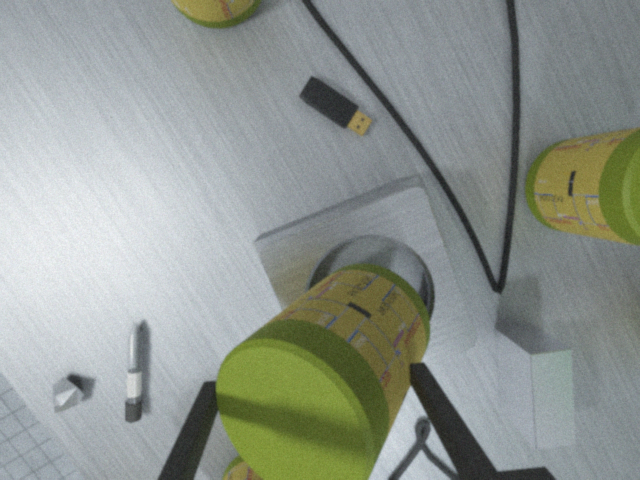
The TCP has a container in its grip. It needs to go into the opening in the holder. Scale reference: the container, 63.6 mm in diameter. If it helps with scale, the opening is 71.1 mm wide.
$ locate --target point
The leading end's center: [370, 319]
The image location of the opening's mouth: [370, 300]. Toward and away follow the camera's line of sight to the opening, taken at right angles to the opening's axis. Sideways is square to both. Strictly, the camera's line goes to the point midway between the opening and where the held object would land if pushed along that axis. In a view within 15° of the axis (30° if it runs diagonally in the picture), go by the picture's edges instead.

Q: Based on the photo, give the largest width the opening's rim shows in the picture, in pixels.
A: 125
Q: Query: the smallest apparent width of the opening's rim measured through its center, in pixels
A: 119
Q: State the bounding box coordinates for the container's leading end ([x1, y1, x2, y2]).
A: [320, 266, 427, 369]
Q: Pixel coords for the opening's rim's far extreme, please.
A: [398, 351]
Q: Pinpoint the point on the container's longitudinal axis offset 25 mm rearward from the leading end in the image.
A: [352, 341]
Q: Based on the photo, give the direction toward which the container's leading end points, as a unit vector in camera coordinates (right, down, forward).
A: [0.45, -0.25, 0.86]
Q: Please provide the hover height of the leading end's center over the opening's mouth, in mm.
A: 15.3
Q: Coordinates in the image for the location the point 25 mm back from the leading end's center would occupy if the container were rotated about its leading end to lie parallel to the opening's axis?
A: [379, 337]
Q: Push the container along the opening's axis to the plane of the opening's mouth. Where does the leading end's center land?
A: [365, 309]
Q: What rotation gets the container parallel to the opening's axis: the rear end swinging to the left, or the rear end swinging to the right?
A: Right
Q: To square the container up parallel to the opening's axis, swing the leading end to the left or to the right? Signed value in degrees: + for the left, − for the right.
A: 30
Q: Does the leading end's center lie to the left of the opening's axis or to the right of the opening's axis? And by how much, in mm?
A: 4.8 mm left
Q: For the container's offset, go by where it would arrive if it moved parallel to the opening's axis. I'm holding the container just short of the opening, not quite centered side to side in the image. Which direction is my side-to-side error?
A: Leftward.
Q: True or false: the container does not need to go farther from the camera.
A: True
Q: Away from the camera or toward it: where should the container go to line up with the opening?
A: Toward it
